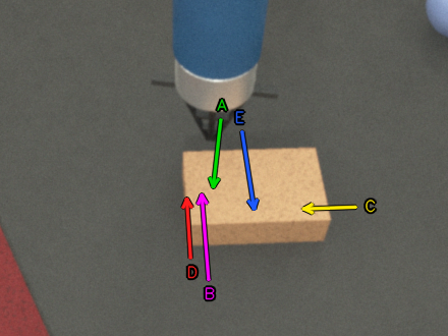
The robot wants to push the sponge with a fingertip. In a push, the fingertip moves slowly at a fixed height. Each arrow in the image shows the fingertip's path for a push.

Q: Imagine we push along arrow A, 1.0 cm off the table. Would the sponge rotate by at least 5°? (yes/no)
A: yes
